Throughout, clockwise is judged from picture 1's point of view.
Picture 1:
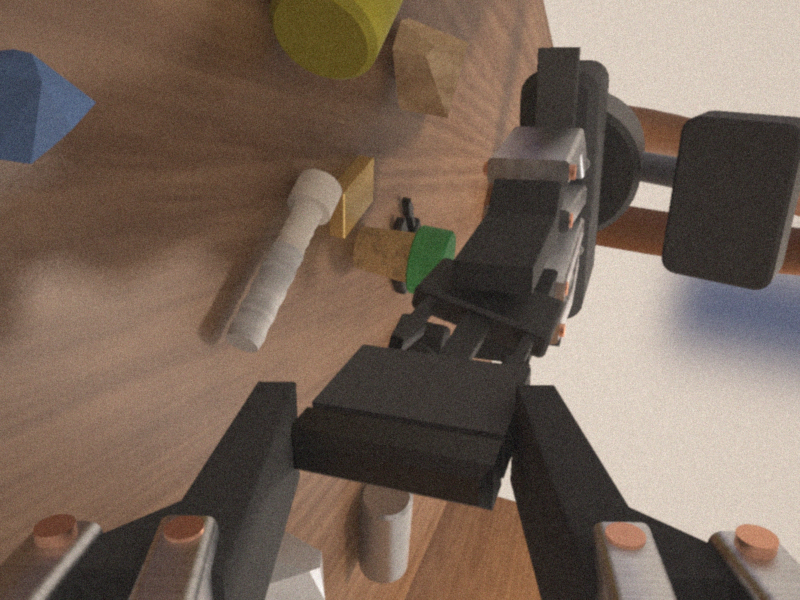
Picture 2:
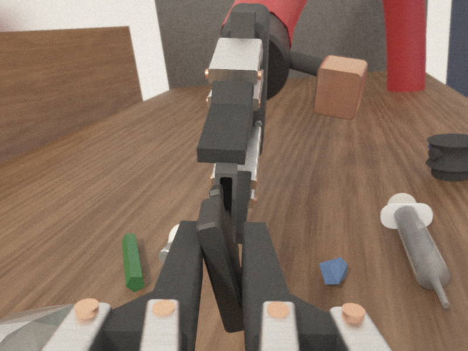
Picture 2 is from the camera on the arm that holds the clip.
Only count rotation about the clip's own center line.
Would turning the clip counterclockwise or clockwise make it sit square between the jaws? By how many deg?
counterclockwise, 16°
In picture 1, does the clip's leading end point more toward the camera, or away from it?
toward
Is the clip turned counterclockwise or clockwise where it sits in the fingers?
clockwise
